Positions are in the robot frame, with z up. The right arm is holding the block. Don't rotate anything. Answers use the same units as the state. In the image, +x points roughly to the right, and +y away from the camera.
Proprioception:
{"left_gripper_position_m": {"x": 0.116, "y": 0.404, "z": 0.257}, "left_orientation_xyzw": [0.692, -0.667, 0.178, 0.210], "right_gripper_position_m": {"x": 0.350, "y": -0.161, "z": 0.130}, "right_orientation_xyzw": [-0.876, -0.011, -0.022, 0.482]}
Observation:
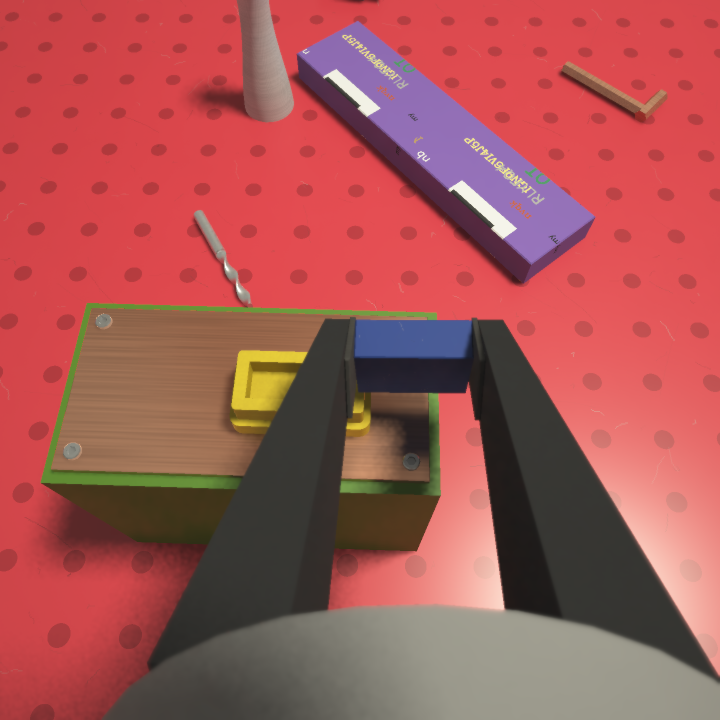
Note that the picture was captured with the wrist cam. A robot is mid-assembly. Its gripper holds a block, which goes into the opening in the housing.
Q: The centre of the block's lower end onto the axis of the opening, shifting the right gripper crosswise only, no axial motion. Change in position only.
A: {"x": -0.032, "y": 0.000, "z": 0.000}

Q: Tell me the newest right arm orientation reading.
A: [-0.876, -0.011, -0.022, 0.482]

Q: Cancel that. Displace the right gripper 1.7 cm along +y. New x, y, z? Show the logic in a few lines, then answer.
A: Now at {"x": 0.350, "y": -0.161, "z": 0.130}
Move by {"x": 0.000, "y": 0.017, "z": 0.000}
x: 0.350 + 0.000 = 0.350
y: -0.161 + 0.017 = -0.144
z: 0.130 + 0.000 = 0.130
Answer: {"x": 0.350, "y": -0.144, "z": 0.130}
